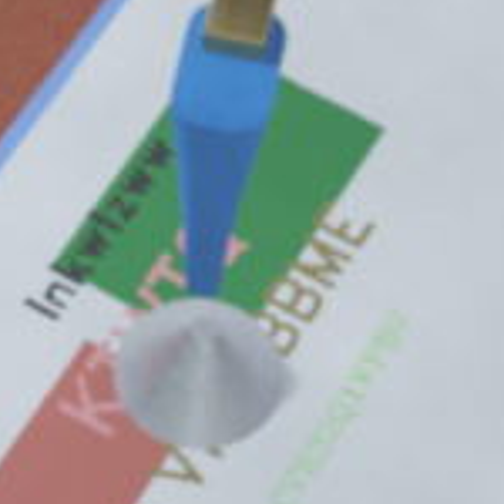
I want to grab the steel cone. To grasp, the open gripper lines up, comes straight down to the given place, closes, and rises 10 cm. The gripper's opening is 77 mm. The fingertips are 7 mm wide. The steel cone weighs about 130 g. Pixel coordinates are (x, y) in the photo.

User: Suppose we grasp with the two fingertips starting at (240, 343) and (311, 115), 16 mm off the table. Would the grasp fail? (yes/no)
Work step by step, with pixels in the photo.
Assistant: Way in: a finger hits the steel cone at (229, 335).
Answer: yes
